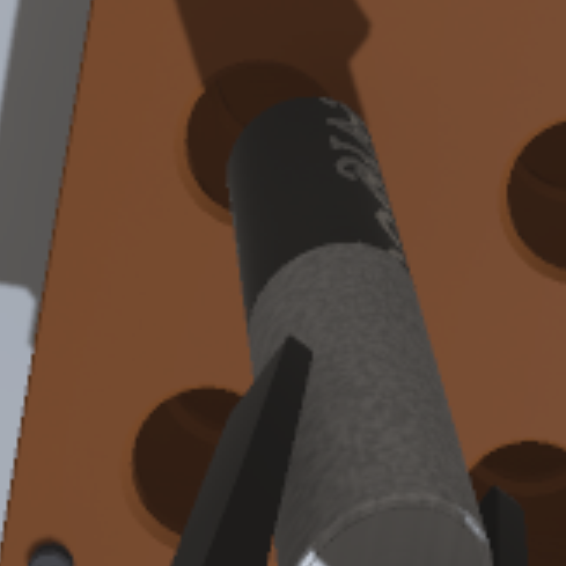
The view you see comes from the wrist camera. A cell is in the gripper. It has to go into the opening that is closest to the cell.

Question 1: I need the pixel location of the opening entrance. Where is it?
(259, 145)

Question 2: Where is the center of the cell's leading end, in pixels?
(300, 162)

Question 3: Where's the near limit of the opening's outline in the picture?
(283, 72)

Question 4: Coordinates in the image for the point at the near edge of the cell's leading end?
(324, 95)

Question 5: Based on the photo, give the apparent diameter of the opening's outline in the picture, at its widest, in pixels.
154 px

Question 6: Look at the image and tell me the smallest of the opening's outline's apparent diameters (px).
152 px

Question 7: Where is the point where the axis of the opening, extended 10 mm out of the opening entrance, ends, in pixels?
(242, 194)

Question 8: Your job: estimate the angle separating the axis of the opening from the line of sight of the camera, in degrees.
26°

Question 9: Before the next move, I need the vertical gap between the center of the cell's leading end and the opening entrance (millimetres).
3.2 mm

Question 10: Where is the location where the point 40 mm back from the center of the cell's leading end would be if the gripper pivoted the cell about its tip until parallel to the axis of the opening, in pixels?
(224, 420)

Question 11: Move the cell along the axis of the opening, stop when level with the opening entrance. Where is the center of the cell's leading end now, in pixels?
(305, 147)

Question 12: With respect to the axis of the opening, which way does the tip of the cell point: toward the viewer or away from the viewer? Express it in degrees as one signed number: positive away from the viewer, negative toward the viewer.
-3

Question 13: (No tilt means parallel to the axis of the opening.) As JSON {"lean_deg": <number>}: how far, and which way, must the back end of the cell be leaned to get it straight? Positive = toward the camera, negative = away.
{"lean_deg": 3}

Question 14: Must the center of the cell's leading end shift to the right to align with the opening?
no

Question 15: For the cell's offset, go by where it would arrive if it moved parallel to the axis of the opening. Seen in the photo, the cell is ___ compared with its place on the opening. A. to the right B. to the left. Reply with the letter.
A

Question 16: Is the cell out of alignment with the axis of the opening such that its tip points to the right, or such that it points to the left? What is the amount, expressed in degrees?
left, 16°

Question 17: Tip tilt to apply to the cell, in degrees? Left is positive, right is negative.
-16°
